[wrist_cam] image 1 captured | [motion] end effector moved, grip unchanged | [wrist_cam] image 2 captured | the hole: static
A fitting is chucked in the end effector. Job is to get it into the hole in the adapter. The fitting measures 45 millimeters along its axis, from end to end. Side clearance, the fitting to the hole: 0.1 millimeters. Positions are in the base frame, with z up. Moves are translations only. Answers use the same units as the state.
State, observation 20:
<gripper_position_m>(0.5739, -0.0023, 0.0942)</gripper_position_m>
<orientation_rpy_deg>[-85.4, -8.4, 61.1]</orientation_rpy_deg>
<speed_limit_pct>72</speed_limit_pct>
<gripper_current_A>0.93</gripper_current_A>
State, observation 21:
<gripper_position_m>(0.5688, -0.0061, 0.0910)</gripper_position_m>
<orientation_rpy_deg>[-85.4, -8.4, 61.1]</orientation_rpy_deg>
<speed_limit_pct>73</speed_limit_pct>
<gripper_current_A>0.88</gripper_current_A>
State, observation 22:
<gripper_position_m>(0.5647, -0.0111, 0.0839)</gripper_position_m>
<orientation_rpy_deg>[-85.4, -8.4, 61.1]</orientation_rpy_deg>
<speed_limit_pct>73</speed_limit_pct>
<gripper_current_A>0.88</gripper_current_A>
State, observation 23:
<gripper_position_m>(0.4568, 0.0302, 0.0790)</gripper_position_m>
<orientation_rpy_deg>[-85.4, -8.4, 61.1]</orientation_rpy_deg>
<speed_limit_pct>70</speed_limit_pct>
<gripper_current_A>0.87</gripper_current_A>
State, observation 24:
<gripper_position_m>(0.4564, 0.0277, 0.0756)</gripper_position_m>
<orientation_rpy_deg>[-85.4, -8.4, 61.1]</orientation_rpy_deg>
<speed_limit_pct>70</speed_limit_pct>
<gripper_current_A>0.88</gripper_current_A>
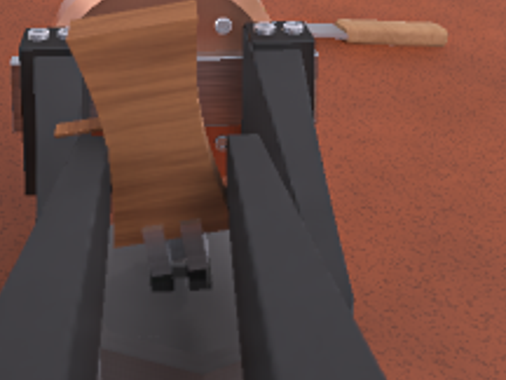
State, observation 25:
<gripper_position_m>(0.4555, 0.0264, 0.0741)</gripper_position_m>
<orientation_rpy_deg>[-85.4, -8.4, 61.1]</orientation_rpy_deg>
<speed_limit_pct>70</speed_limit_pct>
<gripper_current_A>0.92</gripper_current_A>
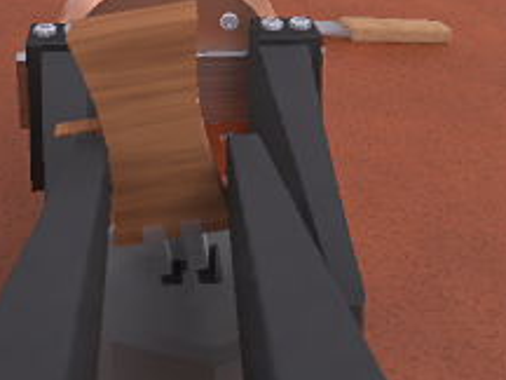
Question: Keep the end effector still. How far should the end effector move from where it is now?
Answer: (0.0000, 0.0000, 0.0000)

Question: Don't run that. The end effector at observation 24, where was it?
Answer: (0.4564, 0.0277, 0.0756)
